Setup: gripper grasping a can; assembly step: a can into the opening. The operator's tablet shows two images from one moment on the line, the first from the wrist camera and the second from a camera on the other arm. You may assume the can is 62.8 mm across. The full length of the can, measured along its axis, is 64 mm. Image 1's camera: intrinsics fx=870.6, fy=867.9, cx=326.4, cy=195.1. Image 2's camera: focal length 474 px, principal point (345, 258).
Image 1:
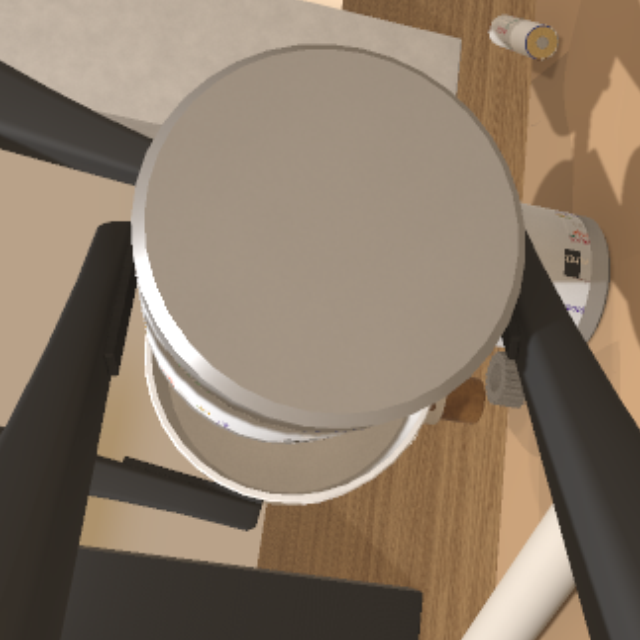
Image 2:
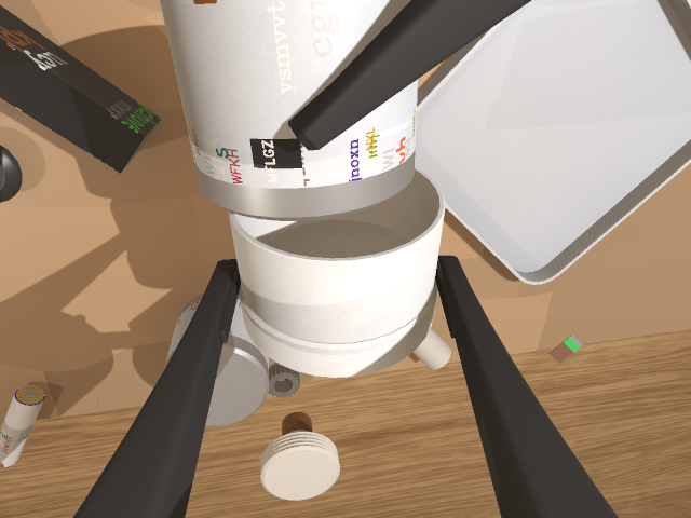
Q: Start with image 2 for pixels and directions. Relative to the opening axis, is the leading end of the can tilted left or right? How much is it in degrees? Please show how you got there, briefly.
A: Leading end at (308, 176)
30 mm back along its center line: (299, 70)
If it were straight, that would be at (302, 73)
The difference has a component of 3.5 px left
At about 3.8 px/mm, that's 3.5 / 3.8 = 0.9 mm
Its rear end leans asin(0.9 / 30) = 2° that way, so its leading end points right
Answer: 2° right
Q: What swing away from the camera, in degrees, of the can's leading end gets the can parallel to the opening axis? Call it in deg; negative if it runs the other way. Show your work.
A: If it were straight, the can would be seen about 62° from end-on
It's seen about 69° from end-on
Its rear end leans 69 - 62 = 7° away from the camera, so its leading end points towards the camera
Answer: 7
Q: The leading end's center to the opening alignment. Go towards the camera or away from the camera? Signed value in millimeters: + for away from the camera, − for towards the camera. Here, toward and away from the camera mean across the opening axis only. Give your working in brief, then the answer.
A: Leading end at (308, 176), opening at (336, 195)
Gap along the axis ≈ 9.3 mm
Pushed straight in, it lands at (310, 203)
Its miss has a component of 6.7 px towards the camera
Scale that way ≈ 1.62 px/mm
Offset = 6.7 / 1.62 = 4.1 mm
Answer: 4.1
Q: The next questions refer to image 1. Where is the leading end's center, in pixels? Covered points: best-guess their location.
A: (286, 299)
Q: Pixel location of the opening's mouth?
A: (294, 346)
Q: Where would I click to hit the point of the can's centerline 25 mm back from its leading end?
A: (302, 274)
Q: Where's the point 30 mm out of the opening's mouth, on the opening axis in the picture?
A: (296, 324)
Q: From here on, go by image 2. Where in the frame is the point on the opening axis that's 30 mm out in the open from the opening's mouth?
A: (335, 102)
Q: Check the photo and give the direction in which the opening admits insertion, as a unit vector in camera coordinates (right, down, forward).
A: [0.00, 0.79, 0.61]
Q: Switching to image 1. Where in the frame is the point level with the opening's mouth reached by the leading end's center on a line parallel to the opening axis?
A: (285, 306)
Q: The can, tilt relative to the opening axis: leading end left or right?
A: left
